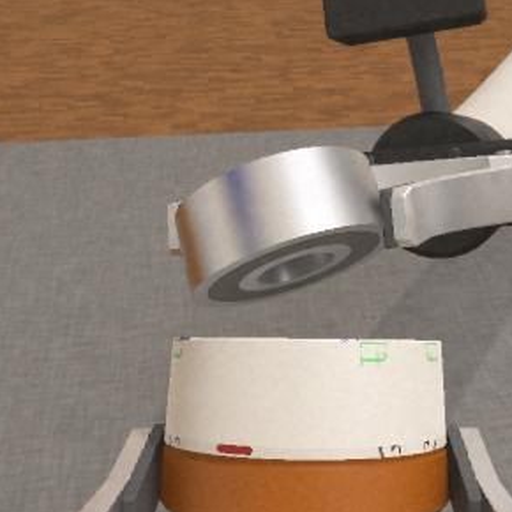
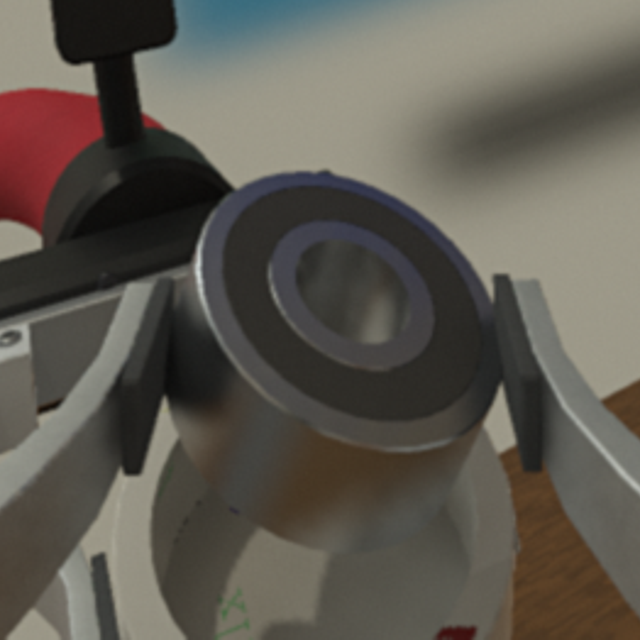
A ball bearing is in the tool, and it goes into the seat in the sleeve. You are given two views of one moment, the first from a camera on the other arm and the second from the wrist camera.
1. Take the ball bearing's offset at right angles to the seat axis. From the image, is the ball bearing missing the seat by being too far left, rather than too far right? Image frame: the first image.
Yes
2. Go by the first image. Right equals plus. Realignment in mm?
3 mm
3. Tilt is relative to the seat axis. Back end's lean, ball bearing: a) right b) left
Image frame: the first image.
b
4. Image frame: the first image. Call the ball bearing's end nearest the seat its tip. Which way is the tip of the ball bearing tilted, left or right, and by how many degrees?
Right, 18.1 degrees
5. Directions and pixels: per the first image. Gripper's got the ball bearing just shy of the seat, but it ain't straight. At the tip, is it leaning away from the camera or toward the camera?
Toward
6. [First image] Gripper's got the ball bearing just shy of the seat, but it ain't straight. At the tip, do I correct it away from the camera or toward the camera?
Away
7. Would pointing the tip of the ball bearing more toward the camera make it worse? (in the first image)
Yes
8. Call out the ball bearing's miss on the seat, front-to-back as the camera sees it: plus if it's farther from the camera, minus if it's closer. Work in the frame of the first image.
-6 mm
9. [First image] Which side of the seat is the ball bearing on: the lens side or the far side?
the lens side
